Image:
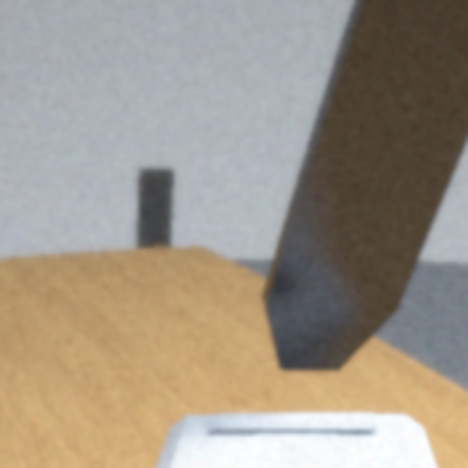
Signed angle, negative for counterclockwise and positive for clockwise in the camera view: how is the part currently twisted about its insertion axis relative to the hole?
-21°

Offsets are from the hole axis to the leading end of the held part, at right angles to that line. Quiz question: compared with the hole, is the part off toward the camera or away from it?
Away from it

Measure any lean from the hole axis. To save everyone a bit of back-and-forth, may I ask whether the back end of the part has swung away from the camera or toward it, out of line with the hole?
Toward

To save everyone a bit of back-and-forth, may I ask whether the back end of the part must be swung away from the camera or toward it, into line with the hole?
Away

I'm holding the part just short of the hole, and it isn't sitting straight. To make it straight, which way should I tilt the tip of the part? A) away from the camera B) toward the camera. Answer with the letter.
B

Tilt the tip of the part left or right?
Right

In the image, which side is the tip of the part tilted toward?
Left

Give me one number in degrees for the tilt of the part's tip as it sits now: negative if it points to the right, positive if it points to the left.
+15°

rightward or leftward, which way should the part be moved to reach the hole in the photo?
leftward
